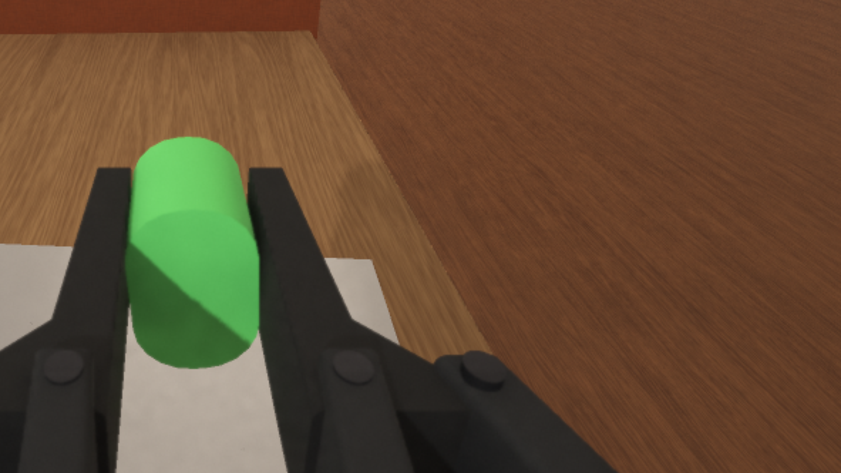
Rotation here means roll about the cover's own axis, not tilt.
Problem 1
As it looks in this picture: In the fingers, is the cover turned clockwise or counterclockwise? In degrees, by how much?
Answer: Counterclockwise, 4°

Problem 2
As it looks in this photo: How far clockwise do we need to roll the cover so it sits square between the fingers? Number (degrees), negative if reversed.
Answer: +4
